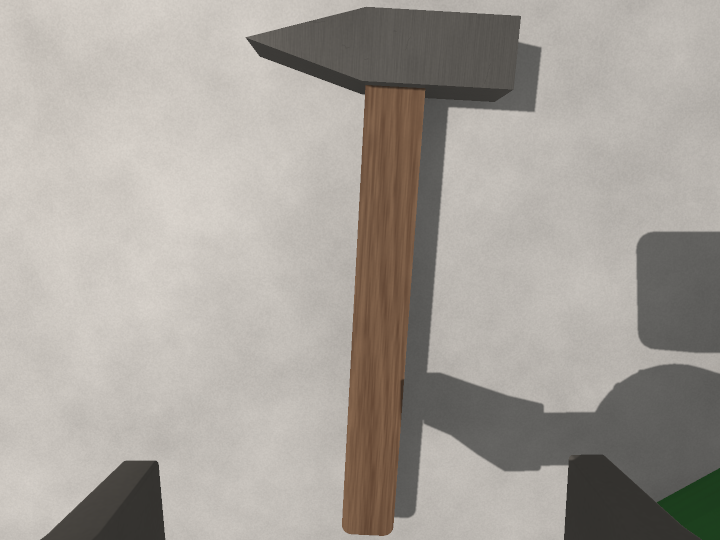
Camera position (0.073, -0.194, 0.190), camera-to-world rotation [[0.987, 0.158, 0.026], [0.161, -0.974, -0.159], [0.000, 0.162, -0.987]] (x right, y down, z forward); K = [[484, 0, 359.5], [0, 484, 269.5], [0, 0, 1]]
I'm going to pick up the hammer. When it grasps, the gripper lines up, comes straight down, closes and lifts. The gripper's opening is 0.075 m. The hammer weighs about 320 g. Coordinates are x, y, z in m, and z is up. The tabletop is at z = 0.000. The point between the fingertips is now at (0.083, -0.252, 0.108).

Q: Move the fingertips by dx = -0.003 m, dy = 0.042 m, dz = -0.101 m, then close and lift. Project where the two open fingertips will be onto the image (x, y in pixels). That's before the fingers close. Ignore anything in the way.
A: (271, 235) and (470, 232)

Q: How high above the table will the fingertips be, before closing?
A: 0.007 m

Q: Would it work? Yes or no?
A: Yes

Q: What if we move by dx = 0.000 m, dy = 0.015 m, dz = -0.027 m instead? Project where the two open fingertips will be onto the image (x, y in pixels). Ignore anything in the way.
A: (214, 380) and (532, 376)
